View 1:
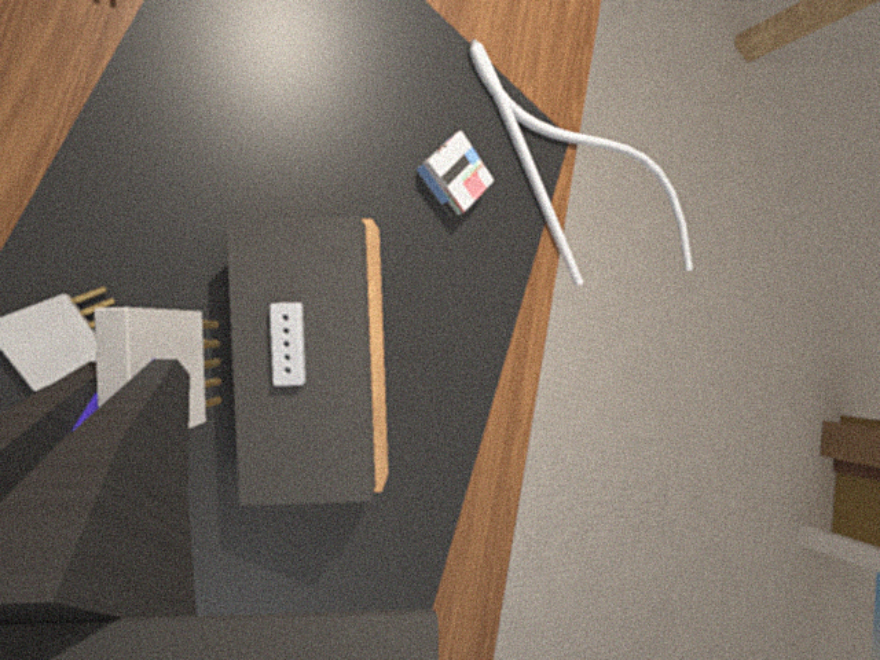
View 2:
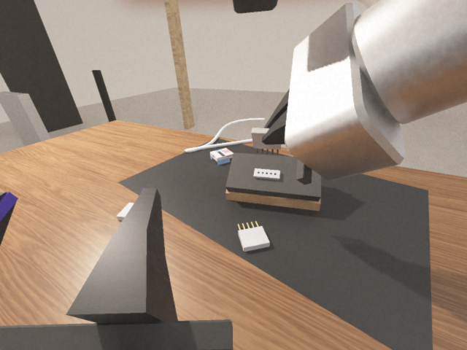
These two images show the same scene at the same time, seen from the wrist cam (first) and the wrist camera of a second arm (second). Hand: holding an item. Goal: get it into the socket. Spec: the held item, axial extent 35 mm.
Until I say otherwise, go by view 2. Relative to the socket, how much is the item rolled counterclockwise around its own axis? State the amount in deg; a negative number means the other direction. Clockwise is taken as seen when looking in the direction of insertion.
0
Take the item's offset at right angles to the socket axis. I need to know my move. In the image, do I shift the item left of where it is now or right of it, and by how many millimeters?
Left of it, 2 mm
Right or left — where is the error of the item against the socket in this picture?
Right
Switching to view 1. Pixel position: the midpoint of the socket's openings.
(285, 344)
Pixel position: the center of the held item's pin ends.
(216, 362)
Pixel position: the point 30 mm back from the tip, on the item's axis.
(132, 377)
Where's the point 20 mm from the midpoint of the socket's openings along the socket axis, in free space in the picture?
(263, 348)
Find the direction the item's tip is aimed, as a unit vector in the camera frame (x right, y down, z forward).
[-0.01, -0.01, 1.00]
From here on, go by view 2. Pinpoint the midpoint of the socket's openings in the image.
(266, 173)
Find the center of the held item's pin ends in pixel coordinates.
(267, 152)
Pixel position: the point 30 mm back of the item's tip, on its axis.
(266, 134)
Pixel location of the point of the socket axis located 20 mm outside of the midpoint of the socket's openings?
(266, 165)
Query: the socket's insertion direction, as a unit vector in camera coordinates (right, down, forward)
[0.16, 0.47, 0.87]
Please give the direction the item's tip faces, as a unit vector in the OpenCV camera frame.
[0.17, 0.47, 0.86]
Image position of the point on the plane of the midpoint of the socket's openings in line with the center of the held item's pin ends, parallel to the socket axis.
(268, 174)
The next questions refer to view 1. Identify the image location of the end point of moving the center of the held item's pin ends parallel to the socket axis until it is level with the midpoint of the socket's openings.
(283, 349)
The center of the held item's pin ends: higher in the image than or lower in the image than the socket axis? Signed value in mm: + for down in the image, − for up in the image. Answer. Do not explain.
2
